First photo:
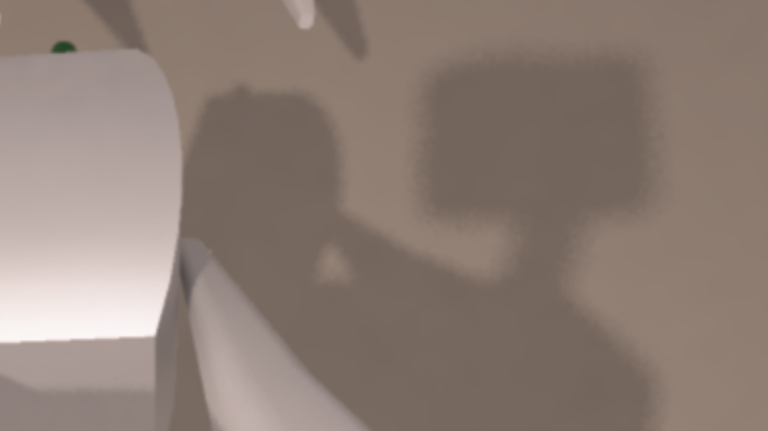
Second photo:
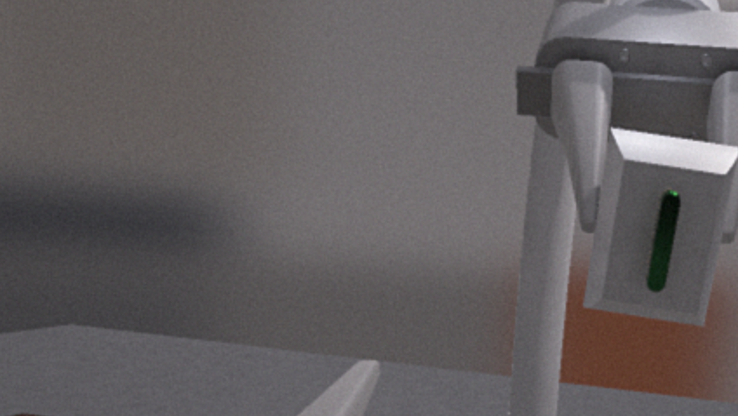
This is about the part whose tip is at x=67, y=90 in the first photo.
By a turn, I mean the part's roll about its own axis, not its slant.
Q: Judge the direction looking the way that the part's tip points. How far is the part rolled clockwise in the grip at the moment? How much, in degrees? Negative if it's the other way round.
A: -4
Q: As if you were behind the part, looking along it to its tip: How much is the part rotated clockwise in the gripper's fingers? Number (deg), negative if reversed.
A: -4
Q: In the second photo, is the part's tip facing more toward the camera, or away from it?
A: Toward
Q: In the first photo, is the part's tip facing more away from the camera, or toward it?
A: Away
